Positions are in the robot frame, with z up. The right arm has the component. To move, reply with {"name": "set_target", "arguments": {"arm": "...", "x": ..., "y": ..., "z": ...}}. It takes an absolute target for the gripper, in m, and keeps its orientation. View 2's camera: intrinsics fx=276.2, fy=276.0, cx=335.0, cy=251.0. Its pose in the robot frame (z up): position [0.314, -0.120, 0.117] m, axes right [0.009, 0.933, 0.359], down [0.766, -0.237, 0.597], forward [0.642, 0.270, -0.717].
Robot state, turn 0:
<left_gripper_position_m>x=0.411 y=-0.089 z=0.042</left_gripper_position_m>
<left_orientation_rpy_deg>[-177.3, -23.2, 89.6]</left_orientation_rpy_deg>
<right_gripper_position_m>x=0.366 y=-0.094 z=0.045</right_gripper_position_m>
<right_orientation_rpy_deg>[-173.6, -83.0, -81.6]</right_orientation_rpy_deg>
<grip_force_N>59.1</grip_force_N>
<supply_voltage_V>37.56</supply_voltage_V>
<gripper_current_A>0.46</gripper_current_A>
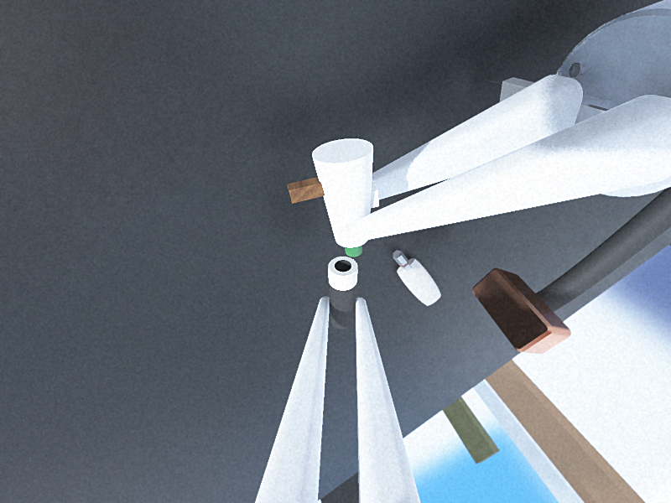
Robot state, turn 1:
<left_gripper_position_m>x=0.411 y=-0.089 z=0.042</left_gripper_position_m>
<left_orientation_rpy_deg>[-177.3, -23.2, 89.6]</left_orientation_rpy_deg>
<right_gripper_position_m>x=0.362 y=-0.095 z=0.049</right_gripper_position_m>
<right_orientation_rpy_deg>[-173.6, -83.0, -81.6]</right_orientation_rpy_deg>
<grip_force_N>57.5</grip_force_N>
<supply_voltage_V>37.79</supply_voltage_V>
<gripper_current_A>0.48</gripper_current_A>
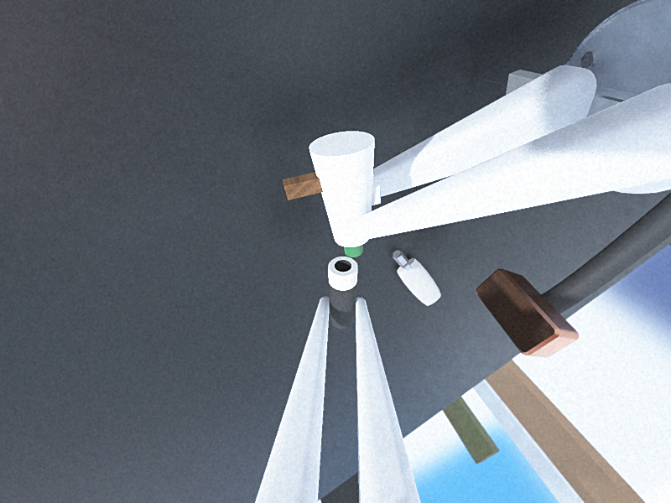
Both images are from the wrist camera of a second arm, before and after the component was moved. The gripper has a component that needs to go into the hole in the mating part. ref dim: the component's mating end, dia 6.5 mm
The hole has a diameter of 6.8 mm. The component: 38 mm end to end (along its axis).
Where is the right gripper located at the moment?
x=0.362 y=-0.095 z=0.049
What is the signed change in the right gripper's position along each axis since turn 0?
x=-0.004 y=-0.001 z=0.004
